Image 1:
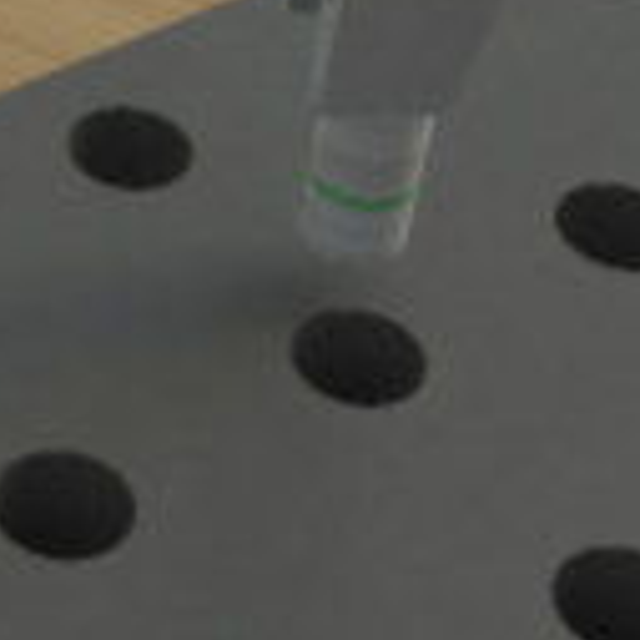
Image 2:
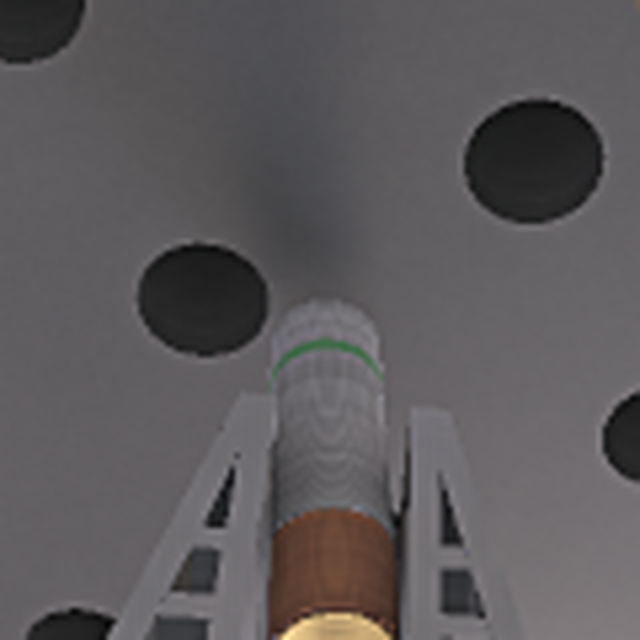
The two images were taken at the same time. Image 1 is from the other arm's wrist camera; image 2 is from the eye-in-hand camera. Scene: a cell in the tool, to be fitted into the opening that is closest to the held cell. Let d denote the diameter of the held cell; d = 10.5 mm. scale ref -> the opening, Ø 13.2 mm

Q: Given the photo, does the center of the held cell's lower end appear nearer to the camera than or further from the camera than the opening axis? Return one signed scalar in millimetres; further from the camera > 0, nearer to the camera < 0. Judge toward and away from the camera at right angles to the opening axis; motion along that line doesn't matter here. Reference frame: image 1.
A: 12
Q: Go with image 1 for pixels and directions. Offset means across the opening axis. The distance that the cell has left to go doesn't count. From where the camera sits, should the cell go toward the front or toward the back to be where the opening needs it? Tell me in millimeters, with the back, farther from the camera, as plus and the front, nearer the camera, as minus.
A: -12 mm
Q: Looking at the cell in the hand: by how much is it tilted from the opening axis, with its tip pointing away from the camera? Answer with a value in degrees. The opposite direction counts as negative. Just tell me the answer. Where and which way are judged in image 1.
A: -2.3
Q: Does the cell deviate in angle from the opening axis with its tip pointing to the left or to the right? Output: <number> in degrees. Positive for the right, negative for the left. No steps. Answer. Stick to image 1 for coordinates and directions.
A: 0.9
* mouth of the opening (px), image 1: (358, 357)
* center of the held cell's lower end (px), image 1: (351, 234)
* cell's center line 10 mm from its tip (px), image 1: (367, 154)
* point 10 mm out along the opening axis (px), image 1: (376, 282)
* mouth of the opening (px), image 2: (203, 301)
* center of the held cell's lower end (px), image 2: (324, 343)
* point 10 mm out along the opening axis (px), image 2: (194, 357)
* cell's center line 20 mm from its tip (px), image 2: (328, 468)
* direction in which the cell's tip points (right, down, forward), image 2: [-0.04, -0.57, 0.82]
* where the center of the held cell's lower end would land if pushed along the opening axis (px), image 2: (325, 317)
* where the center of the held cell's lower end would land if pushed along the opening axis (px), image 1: (343, 268)
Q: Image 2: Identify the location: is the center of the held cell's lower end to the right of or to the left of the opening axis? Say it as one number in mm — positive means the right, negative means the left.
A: 12
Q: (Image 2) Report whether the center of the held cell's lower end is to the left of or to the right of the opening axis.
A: right
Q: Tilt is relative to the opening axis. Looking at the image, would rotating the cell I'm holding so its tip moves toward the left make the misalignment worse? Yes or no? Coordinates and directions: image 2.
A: Yes
